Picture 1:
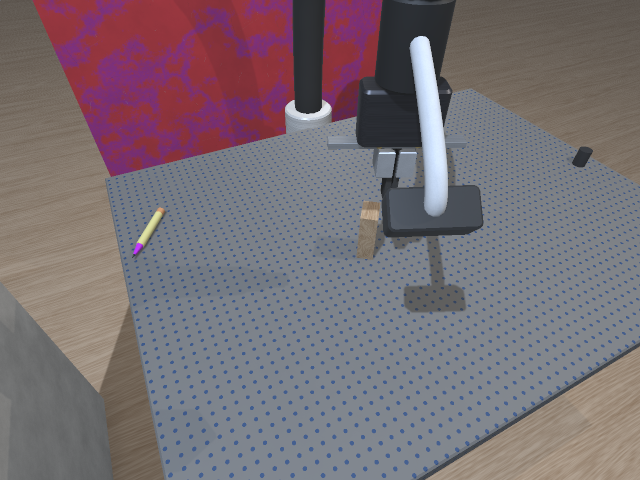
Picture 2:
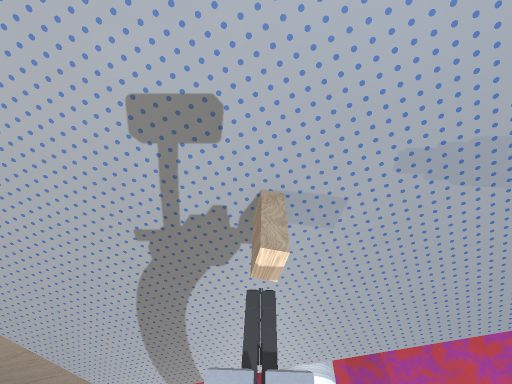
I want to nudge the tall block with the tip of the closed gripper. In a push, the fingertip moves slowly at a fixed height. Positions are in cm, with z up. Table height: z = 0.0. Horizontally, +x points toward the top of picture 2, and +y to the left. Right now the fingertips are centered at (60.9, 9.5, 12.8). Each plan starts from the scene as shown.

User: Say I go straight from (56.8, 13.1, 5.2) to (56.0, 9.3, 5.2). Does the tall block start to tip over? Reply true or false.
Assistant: true

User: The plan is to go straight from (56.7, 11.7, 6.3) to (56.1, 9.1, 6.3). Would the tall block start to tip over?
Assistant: Yes

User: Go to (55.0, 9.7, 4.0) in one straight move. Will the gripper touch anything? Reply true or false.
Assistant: true

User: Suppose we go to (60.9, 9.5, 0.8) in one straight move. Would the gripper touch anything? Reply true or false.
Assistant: false
